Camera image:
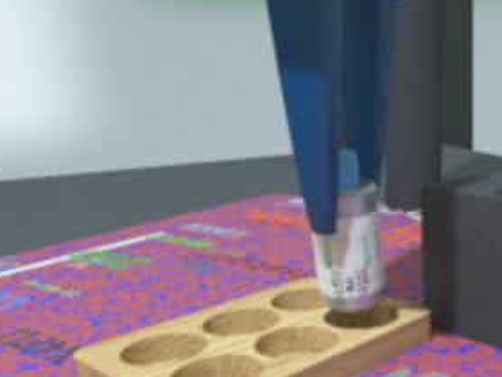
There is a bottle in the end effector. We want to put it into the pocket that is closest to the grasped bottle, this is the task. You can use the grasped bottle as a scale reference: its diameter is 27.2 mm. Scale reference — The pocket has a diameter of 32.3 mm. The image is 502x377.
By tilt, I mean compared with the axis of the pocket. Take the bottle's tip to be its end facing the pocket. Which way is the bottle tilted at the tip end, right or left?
Right
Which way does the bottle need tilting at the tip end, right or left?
Left
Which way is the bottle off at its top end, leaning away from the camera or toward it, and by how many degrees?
Toward the camera, 4°
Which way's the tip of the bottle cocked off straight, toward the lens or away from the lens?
Away
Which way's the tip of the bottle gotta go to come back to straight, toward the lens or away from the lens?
Toward
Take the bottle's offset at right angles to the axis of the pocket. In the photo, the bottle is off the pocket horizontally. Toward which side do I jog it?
The right side
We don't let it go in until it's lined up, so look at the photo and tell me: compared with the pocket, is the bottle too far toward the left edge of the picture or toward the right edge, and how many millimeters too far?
Toward the left edge, 2.8 mm
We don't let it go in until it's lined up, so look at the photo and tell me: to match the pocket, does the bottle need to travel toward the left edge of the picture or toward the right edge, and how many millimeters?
Toward the right edge, 2.8 mm
